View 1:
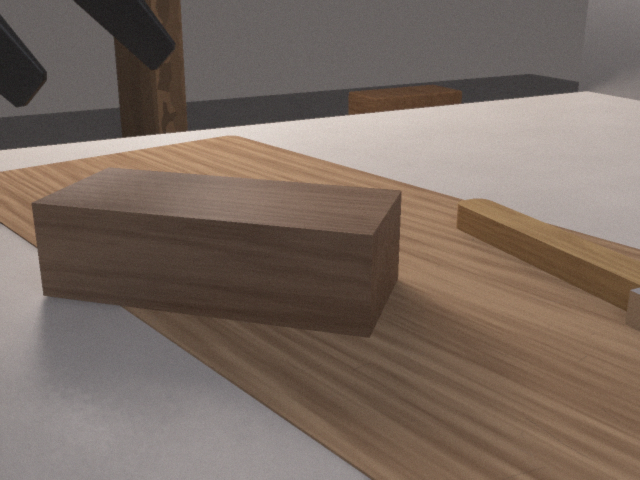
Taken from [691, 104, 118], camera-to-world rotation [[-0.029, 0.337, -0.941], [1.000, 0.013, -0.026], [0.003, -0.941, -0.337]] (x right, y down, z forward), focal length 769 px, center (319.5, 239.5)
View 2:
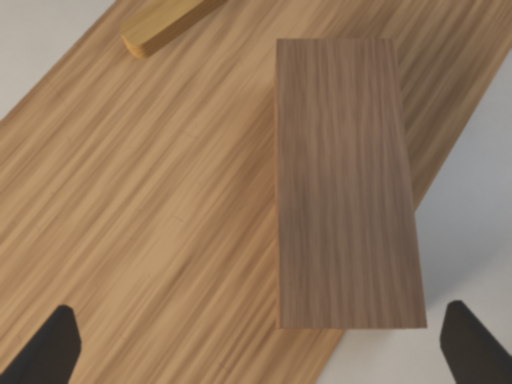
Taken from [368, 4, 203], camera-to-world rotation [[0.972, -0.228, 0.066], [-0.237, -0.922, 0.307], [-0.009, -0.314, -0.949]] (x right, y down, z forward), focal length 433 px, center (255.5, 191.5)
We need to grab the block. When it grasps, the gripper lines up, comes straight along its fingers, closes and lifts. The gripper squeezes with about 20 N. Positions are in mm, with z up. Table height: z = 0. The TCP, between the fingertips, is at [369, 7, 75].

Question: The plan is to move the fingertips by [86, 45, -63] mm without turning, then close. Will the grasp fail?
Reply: Yes

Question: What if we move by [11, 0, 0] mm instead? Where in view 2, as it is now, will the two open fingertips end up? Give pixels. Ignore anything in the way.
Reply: [116, 316] and [479, 311]

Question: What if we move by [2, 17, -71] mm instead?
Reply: [141, 289] and [370, 286]

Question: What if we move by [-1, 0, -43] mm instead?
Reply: [120, 329] and [395, 325]

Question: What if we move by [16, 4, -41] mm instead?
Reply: [161, 308] and [434, 305]
